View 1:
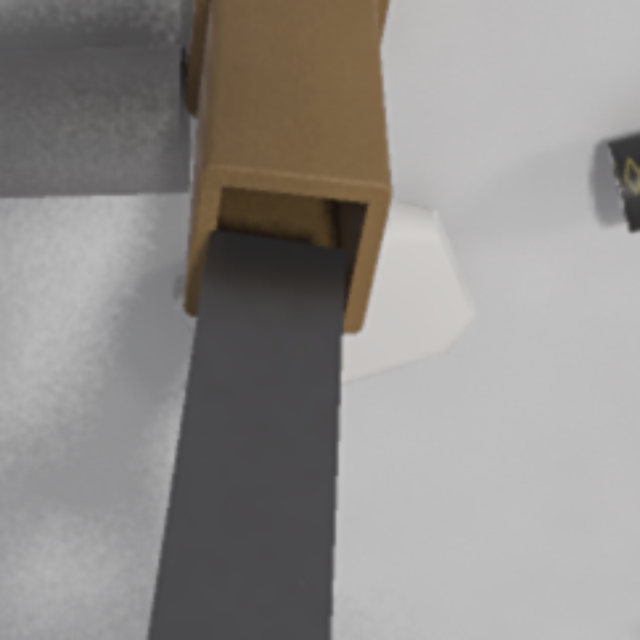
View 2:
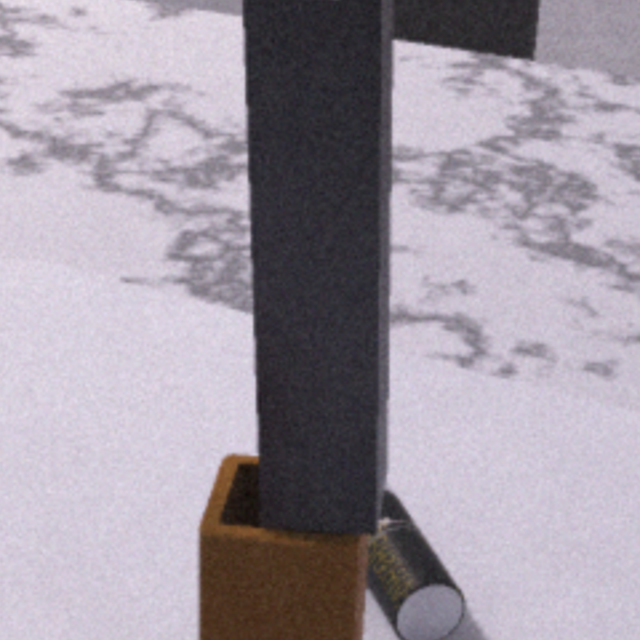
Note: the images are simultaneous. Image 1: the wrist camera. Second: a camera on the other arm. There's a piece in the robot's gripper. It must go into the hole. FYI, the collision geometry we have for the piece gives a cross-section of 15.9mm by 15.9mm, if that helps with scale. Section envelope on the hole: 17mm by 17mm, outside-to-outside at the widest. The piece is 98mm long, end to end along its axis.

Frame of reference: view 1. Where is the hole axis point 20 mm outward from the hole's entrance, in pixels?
(284, 361)
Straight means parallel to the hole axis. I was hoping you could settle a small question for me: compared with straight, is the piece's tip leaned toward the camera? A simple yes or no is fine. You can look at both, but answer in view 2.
No
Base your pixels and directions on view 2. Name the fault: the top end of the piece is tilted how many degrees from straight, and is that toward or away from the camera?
3 degrees toward the camera
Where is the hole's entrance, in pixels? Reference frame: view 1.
(284, 254)
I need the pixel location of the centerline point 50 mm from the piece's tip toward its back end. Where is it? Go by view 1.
(240, 585)
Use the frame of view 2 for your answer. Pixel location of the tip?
(325, 500)
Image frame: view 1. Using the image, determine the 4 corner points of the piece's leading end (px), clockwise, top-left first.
(210, 228), (346, 248), (324, 357), (195, 338)
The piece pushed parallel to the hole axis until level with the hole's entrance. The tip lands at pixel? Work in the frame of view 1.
(269, 290)
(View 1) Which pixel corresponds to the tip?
(268, 294)
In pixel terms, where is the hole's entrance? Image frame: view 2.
(288, 497)
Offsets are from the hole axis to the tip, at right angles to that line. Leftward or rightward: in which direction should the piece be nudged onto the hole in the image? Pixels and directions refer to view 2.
Leftward
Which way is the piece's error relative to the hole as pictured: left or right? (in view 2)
Right
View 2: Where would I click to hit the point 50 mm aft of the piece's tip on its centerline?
(322, 170)
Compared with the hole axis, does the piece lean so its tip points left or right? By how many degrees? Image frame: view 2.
Right, 3°
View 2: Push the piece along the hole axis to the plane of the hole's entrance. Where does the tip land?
(325, 505)
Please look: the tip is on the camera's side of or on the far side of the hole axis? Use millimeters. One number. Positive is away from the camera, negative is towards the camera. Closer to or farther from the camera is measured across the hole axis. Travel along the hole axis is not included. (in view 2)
-2
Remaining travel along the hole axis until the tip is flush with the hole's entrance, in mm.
1 mm
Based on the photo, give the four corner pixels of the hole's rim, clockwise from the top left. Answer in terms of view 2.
(238, 461), (354, 472), (341, 535), (218, 524)
